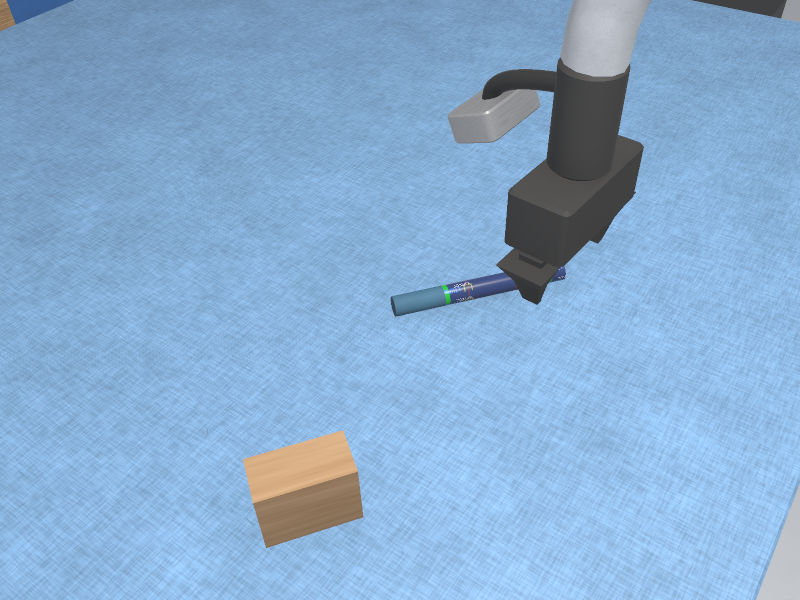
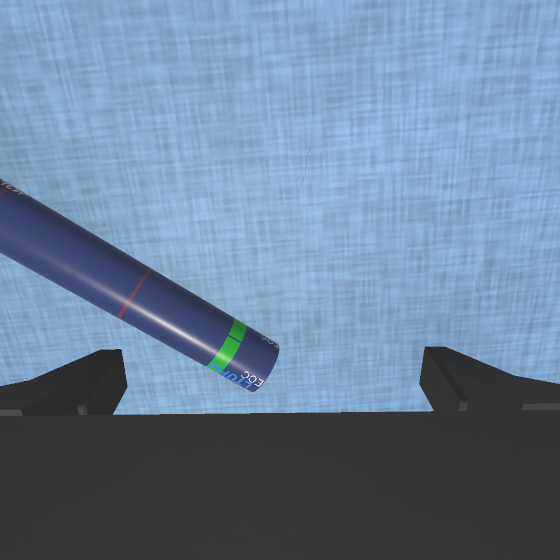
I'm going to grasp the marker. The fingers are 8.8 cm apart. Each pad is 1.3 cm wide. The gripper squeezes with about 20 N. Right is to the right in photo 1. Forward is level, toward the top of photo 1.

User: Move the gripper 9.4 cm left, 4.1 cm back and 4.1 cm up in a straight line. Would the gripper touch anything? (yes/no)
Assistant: no
